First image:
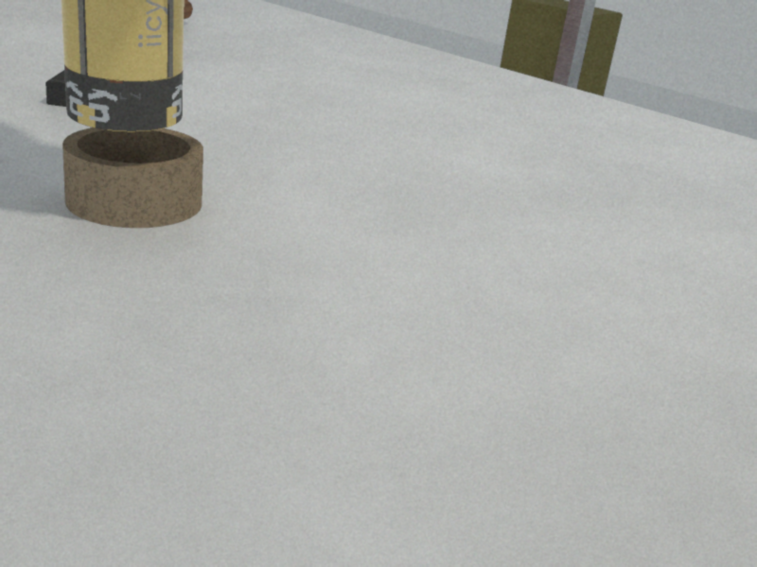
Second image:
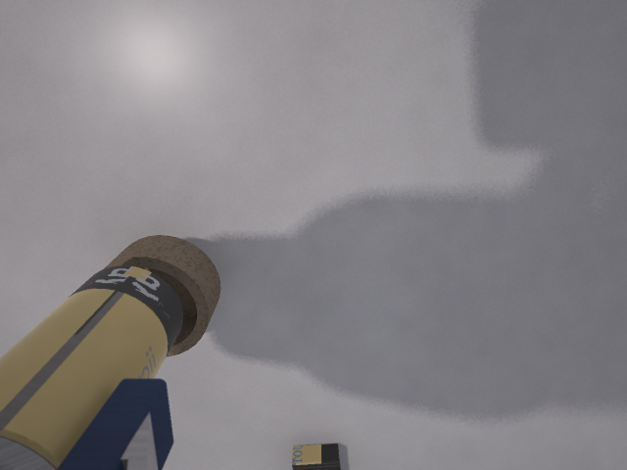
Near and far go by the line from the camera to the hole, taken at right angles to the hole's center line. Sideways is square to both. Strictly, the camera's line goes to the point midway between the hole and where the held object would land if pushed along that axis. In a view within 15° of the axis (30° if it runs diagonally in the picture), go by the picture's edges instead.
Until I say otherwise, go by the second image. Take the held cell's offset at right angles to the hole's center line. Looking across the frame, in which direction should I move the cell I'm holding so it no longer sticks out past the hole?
To the right.
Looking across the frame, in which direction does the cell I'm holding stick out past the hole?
To the left.
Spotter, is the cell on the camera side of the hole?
Yes
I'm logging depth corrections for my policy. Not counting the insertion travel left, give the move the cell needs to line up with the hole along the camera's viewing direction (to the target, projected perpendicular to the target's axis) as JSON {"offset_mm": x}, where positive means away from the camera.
{"offset_mm": 5.6}
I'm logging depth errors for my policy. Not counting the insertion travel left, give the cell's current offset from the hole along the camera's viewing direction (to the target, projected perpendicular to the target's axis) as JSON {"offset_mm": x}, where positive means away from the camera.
{"offset_mm": -5.6}
